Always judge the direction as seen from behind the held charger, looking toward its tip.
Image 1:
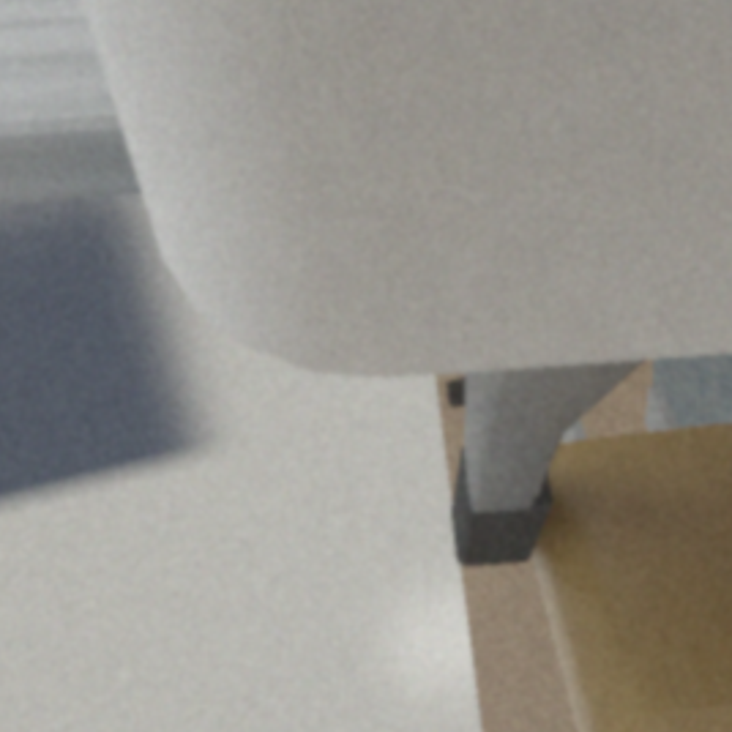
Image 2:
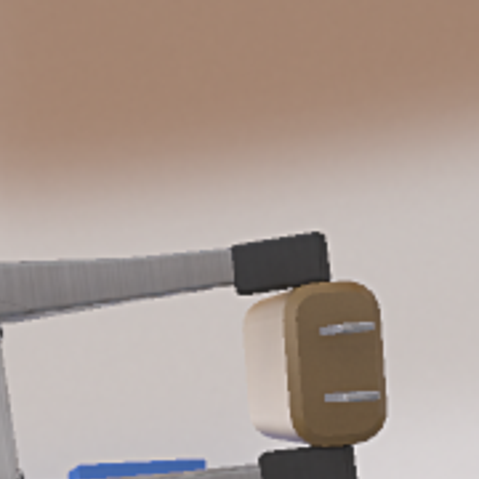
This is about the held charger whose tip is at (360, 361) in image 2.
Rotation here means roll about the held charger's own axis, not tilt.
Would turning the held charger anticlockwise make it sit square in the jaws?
no
